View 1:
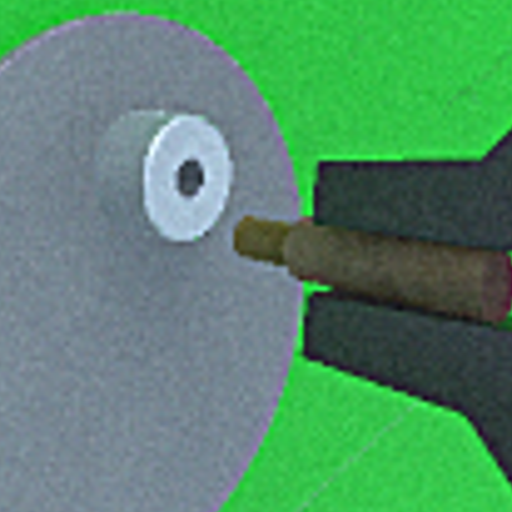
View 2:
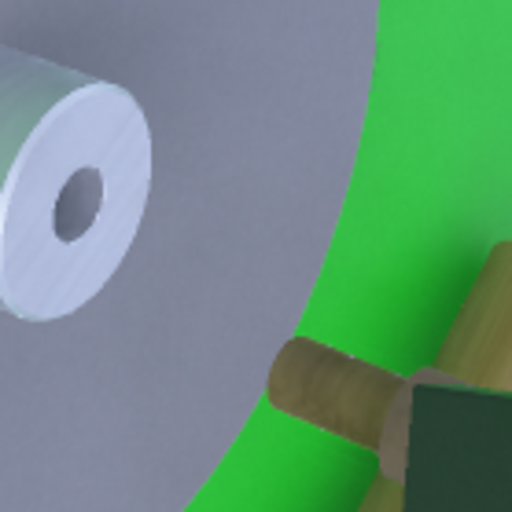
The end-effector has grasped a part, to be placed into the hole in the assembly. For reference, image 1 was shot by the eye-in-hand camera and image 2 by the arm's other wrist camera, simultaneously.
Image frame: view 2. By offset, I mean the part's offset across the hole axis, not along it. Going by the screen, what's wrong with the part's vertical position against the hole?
It's low
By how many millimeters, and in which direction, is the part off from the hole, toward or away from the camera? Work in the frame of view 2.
6 mm away from the camera
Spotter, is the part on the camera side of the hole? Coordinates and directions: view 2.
No
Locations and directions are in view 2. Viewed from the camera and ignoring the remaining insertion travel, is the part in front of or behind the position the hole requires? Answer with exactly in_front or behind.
behind
